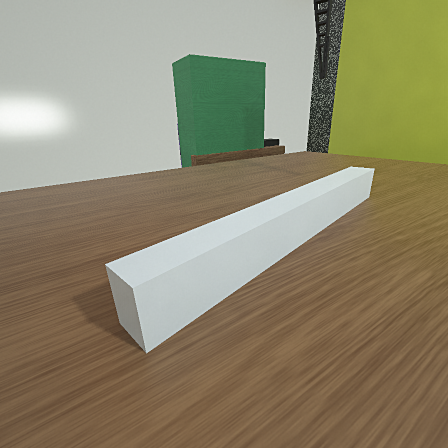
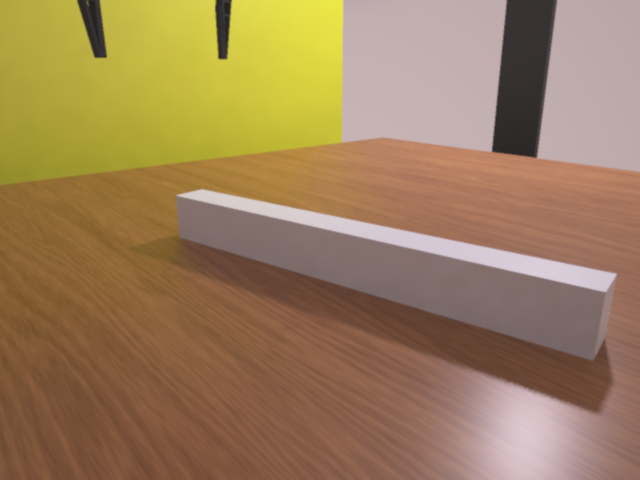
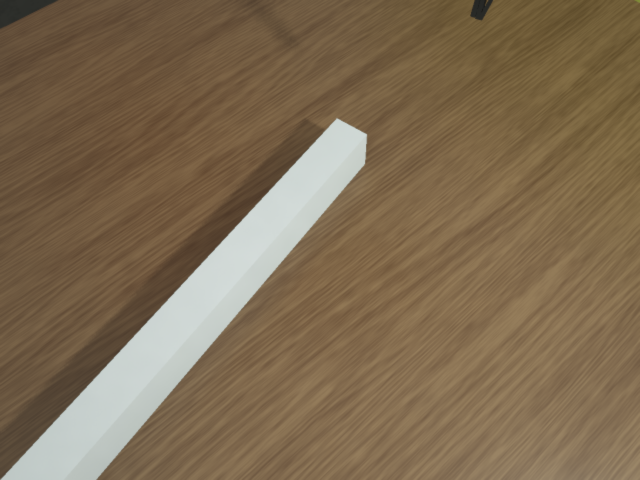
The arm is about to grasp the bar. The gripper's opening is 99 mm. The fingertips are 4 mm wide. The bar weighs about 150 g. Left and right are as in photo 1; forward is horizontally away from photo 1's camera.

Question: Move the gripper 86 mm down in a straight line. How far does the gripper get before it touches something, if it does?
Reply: All the way
